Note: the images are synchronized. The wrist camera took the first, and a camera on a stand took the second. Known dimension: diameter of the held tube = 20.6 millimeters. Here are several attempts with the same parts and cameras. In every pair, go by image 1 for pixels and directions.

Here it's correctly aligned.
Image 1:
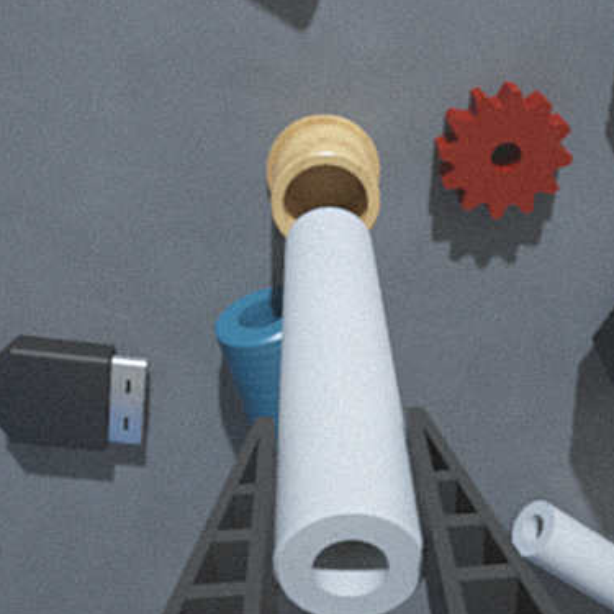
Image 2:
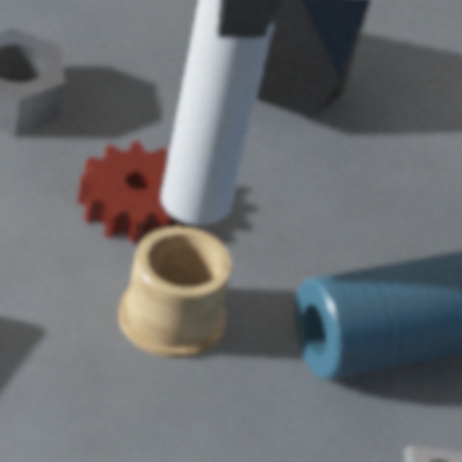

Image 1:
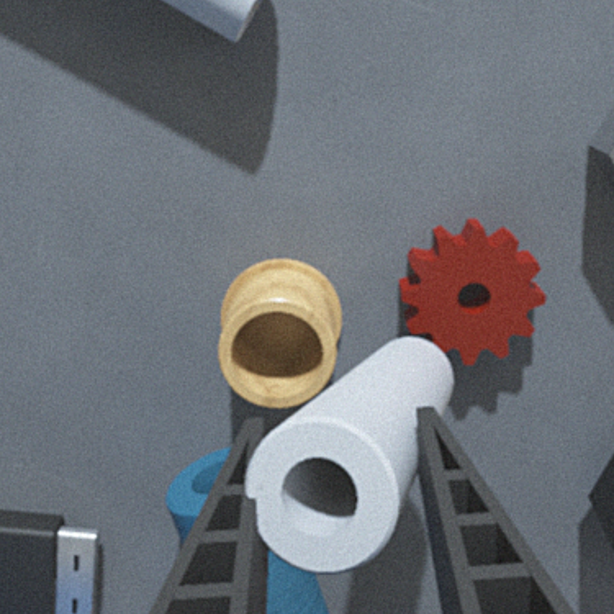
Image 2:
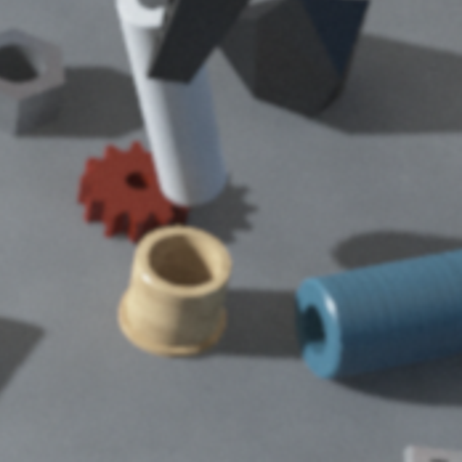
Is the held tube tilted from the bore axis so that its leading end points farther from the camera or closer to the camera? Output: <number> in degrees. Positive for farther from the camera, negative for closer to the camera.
17
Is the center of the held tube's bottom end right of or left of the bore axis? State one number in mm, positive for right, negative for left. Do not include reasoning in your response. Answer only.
32.3
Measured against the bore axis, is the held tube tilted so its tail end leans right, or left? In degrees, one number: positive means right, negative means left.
-12
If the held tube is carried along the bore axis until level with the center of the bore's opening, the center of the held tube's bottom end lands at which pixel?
(408, 372)
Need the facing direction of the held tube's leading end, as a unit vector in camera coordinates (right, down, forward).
[0.23, 0.01, 0.97]

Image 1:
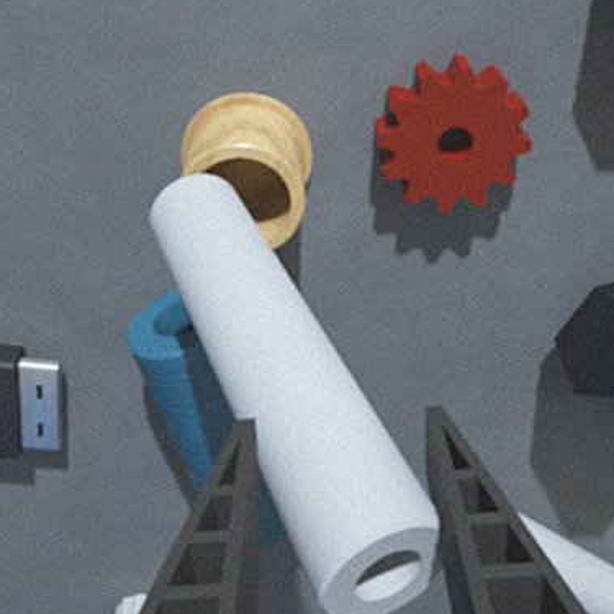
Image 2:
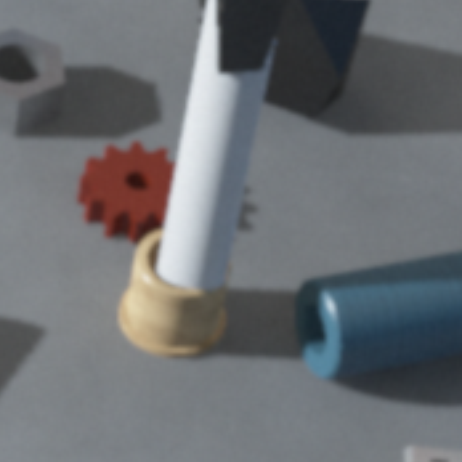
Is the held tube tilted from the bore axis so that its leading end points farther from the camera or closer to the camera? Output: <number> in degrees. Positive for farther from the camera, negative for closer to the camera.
0
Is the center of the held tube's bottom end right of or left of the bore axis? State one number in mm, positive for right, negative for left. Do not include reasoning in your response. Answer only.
-9.8
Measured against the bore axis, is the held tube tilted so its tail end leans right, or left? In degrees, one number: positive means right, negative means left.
22
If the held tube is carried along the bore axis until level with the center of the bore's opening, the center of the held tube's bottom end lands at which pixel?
(197, 205)
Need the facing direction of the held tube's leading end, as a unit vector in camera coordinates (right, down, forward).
[-0.39, -0.53, 0.75]

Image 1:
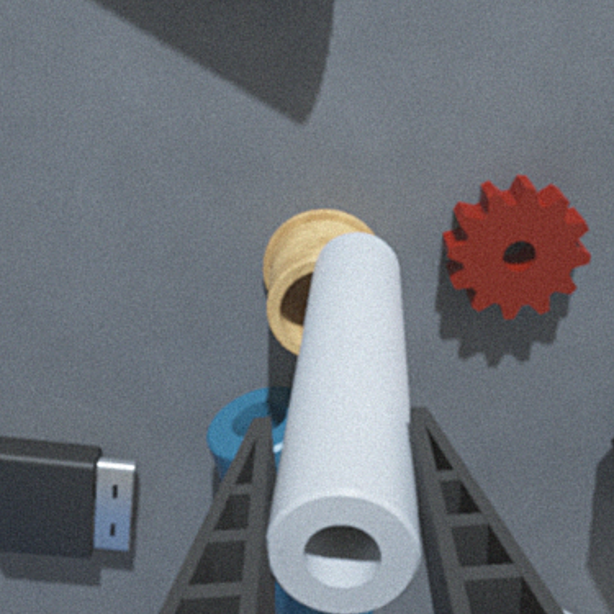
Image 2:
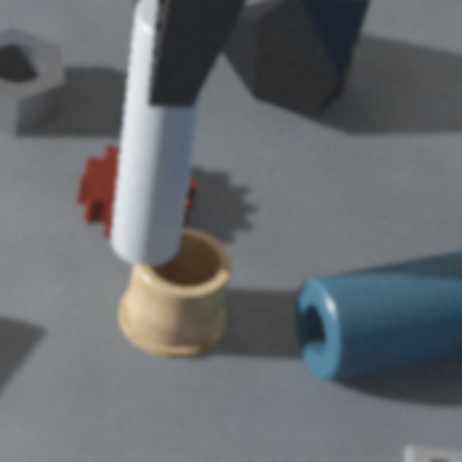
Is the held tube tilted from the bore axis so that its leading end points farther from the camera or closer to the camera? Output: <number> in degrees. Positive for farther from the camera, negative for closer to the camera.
4
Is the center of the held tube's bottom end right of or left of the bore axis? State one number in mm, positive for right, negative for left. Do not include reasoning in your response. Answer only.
8.4
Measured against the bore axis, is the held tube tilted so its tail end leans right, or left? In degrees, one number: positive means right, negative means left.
-4
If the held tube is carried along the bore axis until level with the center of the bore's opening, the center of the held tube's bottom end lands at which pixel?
(356, 270)
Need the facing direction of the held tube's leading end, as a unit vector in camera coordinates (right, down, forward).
[0.06, -0.35, 0.94]
